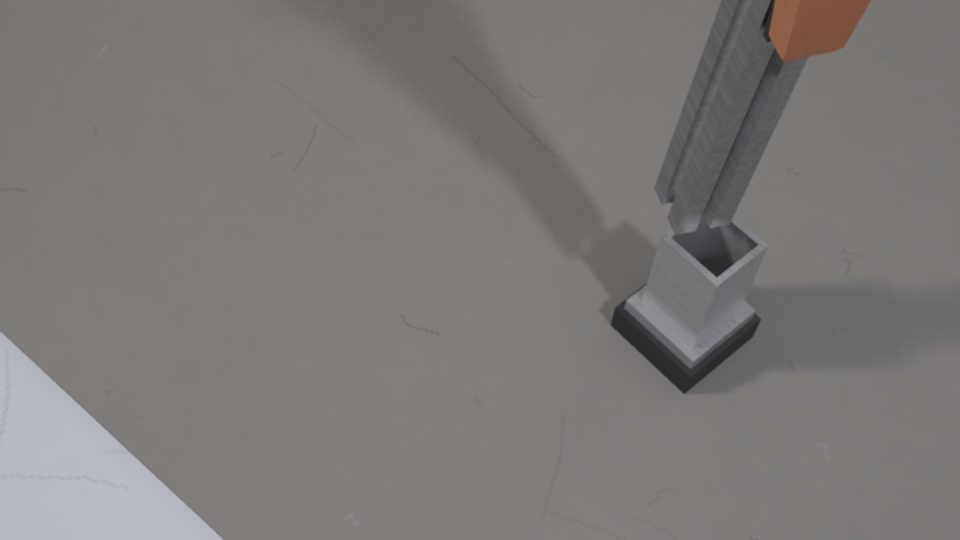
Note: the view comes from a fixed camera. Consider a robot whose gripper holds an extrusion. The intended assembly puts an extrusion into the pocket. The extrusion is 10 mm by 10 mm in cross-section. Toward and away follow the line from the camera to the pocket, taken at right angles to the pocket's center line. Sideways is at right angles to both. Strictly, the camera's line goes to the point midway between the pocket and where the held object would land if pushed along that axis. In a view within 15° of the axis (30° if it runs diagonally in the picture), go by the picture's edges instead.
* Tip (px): (691, 205)
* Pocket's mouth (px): (714, 241)
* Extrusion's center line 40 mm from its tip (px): (758, 44)
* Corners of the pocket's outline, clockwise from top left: (670, 237), (712, 206), (758, 244), (716, 277)
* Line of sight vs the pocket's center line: 38°
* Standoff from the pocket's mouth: 8 mm
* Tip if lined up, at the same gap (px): (725, 213)
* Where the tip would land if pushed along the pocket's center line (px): (682, 234)

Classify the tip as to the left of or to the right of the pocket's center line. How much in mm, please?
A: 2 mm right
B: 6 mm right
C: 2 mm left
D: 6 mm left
D

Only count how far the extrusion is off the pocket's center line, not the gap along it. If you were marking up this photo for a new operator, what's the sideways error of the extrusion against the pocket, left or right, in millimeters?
Left, 6 mm

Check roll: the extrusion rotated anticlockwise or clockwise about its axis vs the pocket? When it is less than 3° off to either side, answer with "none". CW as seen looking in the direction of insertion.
Clockwise

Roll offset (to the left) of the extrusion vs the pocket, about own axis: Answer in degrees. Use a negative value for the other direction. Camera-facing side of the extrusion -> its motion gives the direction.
25

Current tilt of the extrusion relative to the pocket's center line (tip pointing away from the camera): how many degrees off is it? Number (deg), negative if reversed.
1

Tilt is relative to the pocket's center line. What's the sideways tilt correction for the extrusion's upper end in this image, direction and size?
Left, 3°

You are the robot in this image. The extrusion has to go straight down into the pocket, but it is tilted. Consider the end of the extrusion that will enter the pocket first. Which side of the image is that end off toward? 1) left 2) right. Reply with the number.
1
